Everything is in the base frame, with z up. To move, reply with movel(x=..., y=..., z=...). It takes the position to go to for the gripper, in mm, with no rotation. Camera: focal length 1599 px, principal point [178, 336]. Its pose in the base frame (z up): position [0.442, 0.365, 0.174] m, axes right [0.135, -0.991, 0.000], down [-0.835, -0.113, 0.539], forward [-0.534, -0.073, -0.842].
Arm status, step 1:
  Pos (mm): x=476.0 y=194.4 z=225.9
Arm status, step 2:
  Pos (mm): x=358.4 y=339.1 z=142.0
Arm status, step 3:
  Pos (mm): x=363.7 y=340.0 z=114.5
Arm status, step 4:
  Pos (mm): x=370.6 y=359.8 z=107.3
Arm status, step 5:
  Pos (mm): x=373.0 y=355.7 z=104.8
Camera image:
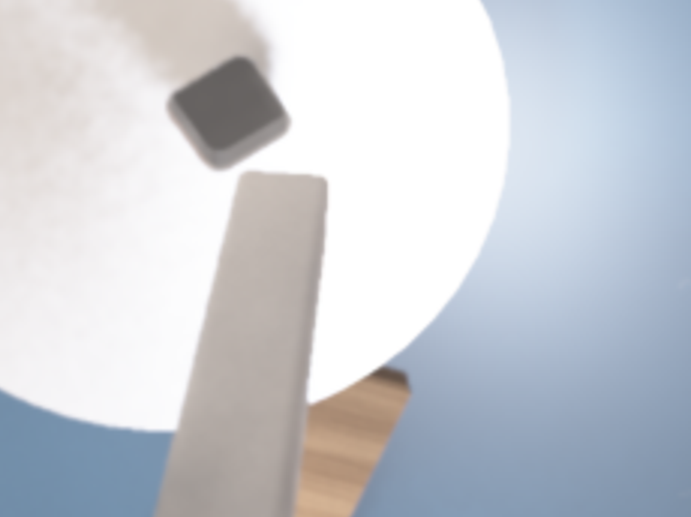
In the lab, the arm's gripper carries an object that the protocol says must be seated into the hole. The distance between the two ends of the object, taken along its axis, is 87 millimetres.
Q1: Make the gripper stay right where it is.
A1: movel(x=373.0, y=355.7, z=104.8)
